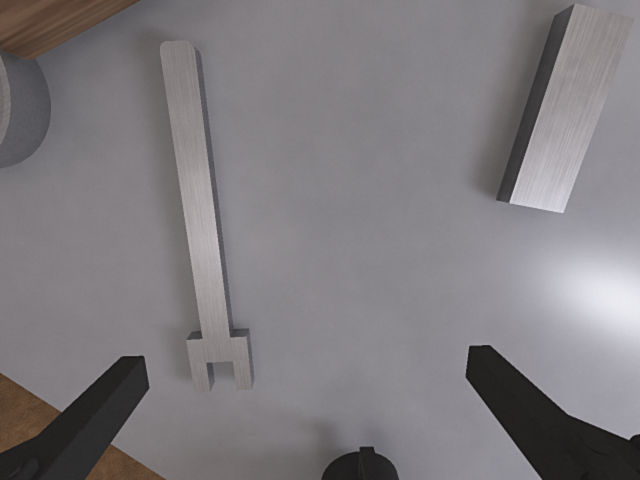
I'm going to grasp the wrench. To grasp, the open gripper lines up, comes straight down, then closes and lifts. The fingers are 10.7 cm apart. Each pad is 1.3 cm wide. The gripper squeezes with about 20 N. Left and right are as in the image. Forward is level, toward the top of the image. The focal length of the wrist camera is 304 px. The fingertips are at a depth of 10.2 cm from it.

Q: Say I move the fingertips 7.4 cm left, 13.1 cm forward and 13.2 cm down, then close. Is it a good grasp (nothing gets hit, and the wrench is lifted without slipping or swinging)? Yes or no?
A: No
